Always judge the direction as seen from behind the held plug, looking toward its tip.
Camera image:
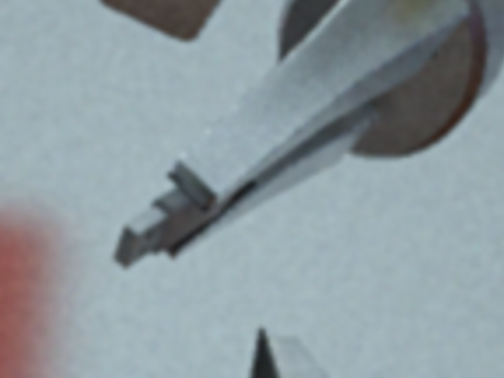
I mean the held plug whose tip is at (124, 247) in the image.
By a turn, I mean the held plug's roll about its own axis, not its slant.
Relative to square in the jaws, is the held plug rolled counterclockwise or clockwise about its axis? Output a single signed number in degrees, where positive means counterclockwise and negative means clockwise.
-10.3
